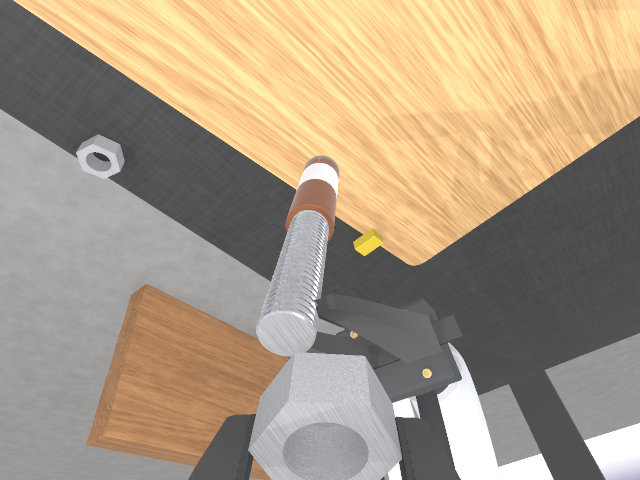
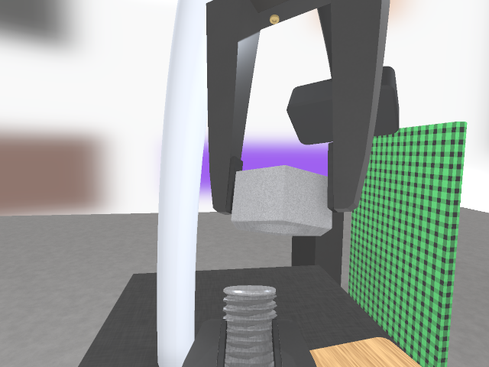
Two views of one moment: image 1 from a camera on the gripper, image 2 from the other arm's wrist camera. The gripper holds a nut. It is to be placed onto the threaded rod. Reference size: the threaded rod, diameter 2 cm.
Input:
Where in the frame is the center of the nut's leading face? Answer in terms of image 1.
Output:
(326, 399)
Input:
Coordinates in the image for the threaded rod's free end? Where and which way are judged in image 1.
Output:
(285, 335)
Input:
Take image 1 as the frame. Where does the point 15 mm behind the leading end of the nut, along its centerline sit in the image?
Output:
(325, 446)
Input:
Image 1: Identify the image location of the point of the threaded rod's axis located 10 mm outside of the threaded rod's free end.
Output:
(280, 358)
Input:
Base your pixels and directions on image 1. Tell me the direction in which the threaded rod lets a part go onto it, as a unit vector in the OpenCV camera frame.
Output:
[0.06, -0.46, 0.88]
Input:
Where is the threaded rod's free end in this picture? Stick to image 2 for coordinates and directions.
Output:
(249, 287)
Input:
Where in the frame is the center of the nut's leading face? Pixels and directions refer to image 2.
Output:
(279, 229)
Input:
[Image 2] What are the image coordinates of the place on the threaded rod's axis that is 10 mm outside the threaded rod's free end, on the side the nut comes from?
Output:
(249, 259)
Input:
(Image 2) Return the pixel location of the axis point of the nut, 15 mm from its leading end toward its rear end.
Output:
(281, 187)
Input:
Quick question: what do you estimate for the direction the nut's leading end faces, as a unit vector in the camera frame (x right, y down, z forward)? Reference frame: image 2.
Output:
[-0.09, 0.95, -0.29]
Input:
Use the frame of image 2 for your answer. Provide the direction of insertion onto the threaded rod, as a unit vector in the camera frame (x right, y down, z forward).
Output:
[0.00, 0.97, -0.24]
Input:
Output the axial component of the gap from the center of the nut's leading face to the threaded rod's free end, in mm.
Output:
20.5 mm
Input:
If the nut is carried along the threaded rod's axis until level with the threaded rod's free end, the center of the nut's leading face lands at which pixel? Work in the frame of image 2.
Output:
(280, 291)
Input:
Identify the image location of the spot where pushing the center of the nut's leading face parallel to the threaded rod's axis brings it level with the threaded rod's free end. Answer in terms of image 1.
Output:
(330, 347)
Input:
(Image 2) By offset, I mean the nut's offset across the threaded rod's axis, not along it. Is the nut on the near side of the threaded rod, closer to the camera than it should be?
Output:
Yes
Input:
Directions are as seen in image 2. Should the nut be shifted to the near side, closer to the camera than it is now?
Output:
No
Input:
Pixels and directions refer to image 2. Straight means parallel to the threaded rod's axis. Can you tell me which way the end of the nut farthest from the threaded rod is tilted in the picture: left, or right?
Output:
Right
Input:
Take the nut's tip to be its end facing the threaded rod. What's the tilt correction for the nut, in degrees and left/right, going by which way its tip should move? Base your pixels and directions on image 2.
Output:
5° right
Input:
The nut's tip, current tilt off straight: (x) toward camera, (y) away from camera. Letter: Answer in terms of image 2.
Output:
x
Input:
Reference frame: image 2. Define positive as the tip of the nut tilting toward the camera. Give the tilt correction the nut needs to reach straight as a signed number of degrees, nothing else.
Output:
-3
